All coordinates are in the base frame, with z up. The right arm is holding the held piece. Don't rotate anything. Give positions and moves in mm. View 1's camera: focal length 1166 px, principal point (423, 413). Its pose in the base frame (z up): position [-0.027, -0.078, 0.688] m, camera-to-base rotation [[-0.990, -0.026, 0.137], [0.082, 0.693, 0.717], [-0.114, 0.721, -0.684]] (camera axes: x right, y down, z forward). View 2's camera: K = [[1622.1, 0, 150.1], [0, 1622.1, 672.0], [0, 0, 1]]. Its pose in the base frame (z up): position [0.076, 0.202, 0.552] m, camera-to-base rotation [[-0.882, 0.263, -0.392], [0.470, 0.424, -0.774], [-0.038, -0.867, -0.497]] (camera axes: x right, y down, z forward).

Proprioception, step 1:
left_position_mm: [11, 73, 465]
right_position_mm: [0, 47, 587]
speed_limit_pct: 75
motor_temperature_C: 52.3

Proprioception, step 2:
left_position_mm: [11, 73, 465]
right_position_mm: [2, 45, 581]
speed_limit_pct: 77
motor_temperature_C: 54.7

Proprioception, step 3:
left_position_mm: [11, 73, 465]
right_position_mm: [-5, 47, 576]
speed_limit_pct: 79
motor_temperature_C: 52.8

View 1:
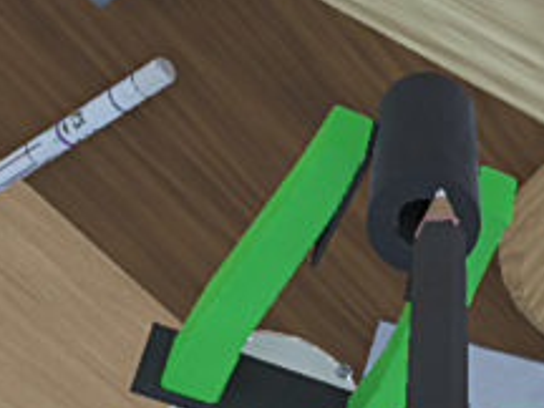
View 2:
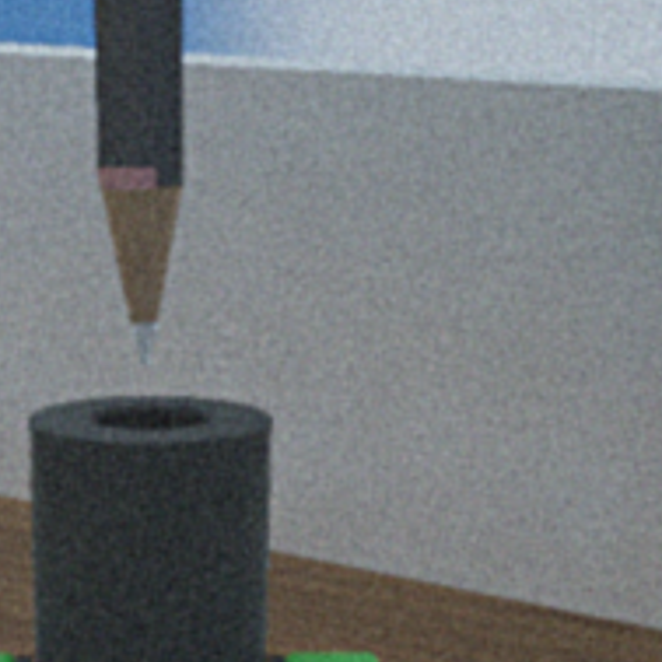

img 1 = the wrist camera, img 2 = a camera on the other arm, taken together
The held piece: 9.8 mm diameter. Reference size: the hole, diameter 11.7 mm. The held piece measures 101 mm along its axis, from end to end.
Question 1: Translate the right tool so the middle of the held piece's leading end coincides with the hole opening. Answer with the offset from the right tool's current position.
[4, 10, -2]
